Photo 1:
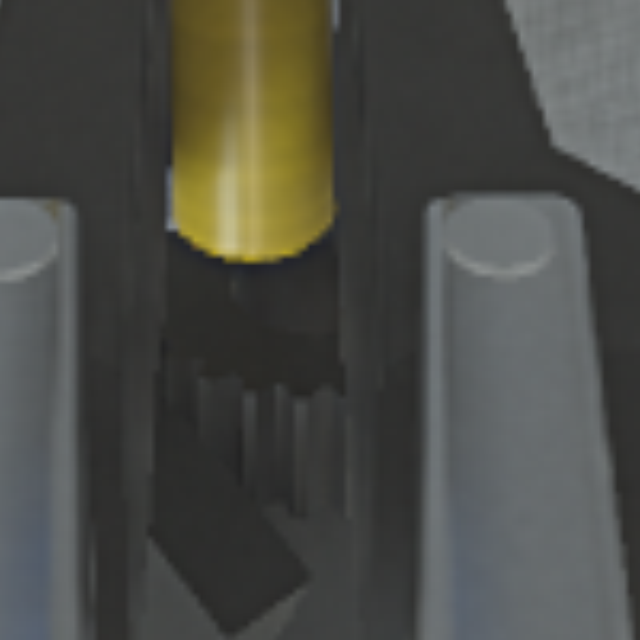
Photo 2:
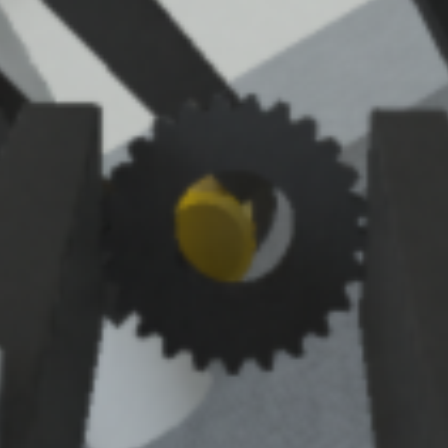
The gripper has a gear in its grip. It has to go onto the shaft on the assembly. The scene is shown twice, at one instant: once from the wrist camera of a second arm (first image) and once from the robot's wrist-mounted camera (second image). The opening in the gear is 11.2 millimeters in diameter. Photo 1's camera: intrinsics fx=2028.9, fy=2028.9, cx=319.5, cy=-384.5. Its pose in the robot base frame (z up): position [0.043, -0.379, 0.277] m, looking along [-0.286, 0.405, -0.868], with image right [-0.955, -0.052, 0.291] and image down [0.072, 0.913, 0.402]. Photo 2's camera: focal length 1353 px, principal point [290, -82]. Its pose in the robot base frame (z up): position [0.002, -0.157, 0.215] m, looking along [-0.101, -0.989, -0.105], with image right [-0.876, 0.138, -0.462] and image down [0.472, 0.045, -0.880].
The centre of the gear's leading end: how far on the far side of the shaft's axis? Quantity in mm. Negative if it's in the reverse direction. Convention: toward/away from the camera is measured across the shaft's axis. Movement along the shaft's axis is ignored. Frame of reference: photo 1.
0

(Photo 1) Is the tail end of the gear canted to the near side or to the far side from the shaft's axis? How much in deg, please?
Far side, 1°
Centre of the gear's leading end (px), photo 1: [317, 284]
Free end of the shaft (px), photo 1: [254, 227]
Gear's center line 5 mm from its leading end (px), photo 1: [316, 352]
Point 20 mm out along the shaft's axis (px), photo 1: [259, 498]
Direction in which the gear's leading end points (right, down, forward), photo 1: [0.01, -0.97, -0.24]
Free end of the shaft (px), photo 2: [202, 245]
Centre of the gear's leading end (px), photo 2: [234, 222]
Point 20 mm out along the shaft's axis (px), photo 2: [196, 269]
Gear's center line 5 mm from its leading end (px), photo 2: [234, 229]
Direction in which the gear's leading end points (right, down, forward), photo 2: [-0.04, 0.11, 0.99]
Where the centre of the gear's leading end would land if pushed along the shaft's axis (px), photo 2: [234, 219]
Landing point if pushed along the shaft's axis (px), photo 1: [316, 223]

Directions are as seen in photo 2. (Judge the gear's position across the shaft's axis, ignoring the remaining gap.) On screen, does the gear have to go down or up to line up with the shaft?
Down
